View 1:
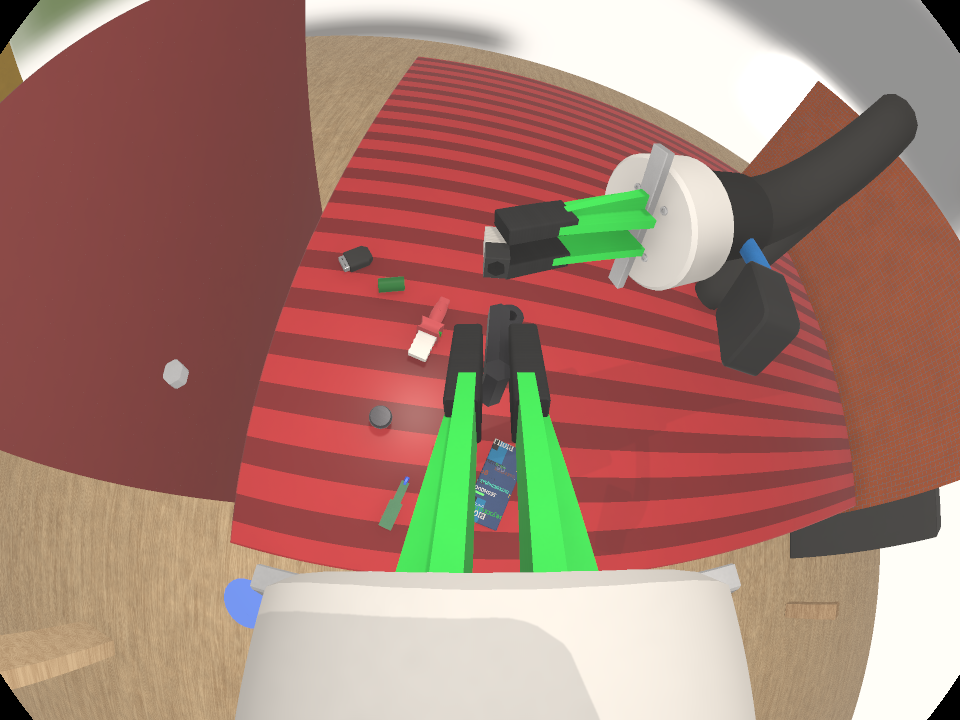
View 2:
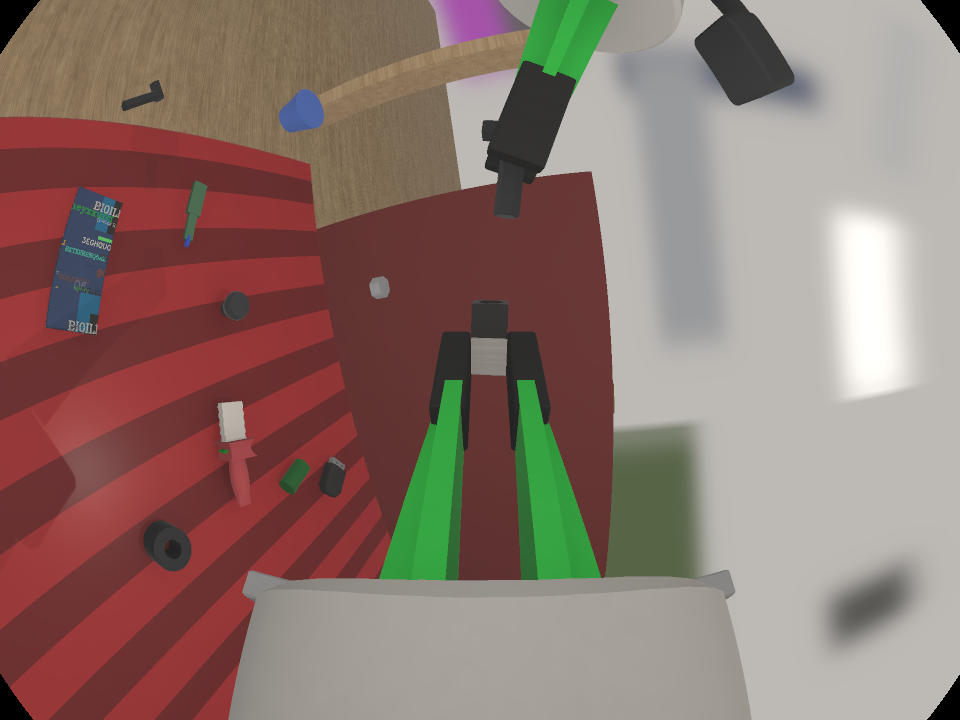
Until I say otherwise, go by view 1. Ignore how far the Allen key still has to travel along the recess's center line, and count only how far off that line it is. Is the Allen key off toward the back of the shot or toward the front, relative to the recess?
Toward the front
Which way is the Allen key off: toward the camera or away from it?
Toward the camera, 4 mm.
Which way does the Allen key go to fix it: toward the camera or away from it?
Away from the camera, 4 mm.
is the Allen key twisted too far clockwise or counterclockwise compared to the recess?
clockwise
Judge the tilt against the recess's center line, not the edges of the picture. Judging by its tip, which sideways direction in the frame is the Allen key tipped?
Right
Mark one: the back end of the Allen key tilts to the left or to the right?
left
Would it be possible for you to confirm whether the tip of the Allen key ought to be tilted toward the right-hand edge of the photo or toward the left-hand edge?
It ought to be tilted toward the left-hand edge.
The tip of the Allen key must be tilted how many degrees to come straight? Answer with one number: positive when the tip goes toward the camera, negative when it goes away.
+5.7°
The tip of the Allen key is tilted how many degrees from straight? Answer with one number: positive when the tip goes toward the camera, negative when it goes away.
-5.7°
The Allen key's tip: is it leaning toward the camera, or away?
away
